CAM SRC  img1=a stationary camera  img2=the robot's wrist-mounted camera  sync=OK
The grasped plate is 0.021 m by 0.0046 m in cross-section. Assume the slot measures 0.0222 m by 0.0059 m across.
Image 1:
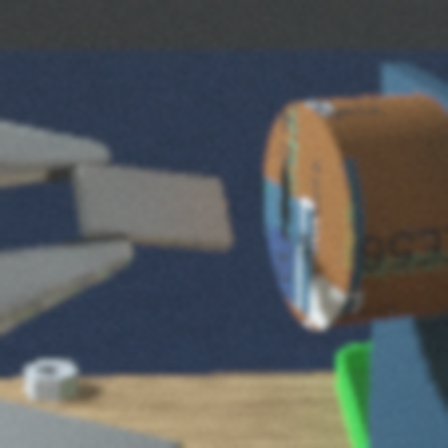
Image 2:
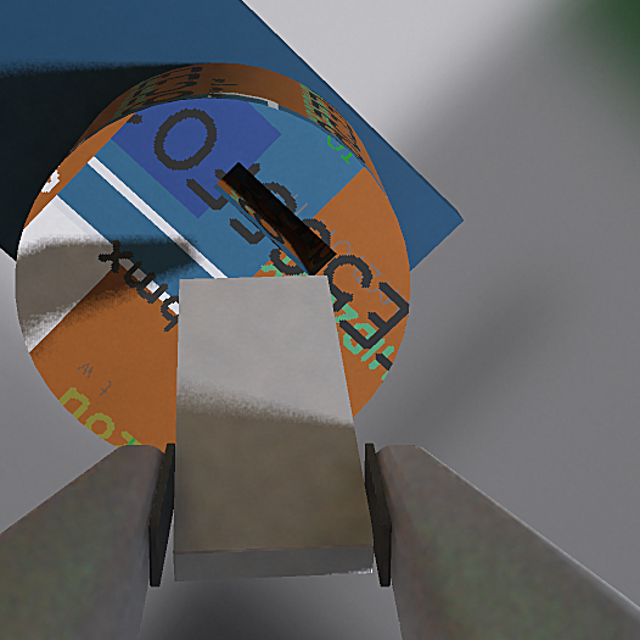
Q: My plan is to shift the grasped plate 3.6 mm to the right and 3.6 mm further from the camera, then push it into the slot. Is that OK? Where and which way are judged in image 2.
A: Not yet. That move goes the wrong way. Tilt the grasped plate's back end 3° to the left and 17° nearer to the camera, pivoting on its leading end. Twist it 44° clockwise, as seen from its back end. Shift the grasped plate 3.6 mm to the right and 3.6 mm nearer to the camera. Then push it straight in.
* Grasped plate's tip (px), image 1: [222, 215]
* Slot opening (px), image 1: [285, 203]
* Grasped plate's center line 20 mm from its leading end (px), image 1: [163, 208]
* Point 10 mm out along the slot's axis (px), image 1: [253, 206]
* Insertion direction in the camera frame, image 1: [0.93, -0.07, 0.37]
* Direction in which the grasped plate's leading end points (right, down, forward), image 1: [0.82, 0.12, 0.56]
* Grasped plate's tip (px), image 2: [253, 289]
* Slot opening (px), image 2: [275, 220]
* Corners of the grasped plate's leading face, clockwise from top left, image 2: [179, 278], [327, 274], [325, 300], [180, 304]
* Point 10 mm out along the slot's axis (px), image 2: [276, 239]
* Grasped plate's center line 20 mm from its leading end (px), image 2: [260, 385]
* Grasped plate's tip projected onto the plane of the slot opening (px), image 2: [254, 242]
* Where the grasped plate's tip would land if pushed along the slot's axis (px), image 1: [291, 208]

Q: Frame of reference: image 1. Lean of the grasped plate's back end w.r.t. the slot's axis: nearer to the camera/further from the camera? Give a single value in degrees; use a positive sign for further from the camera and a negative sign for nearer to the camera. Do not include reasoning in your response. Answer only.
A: -14

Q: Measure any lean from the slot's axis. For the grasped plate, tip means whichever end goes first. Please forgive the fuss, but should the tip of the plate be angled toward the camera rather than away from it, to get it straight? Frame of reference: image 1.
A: Yes

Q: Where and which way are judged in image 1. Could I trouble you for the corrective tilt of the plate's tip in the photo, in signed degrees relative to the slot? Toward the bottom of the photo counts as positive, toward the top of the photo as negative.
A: -10°

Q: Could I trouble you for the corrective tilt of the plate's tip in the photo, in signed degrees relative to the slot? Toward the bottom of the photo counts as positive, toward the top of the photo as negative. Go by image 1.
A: -10°
